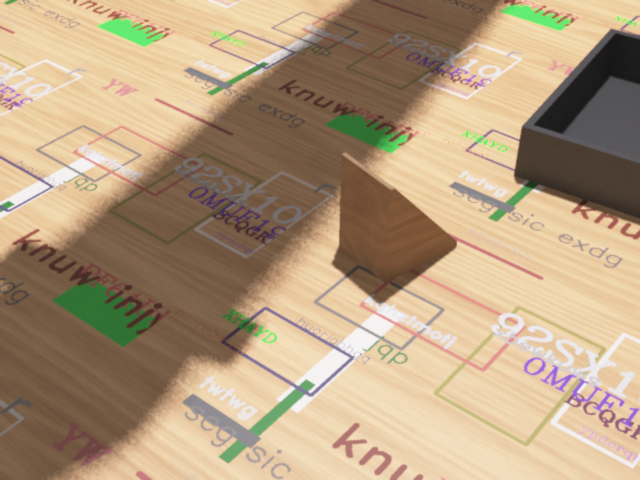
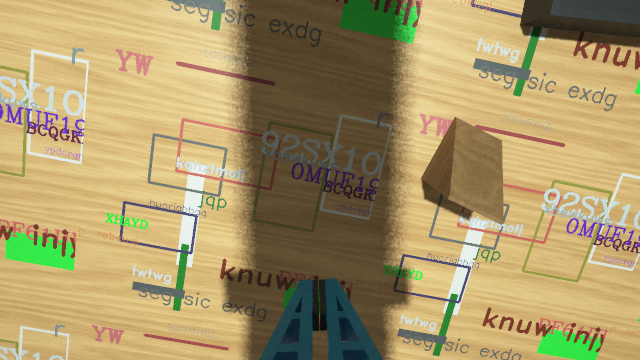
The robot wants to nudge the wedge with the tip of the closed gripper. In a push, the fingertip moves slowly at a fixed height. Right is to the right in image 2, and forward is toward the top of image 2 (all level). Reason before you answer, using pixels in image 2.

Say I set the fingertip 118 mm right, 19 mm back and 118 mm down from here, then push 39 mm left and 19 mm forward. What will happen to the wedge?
Center of mass: [465, 173]
Path: [510, 217] to [448, 187]
Looking along the push, its line passes 12 mm left of the center of mass.
Pushing on the left turns it clockwise.
Answer: It slides, and turns clockwise by about 50° (seen from above).
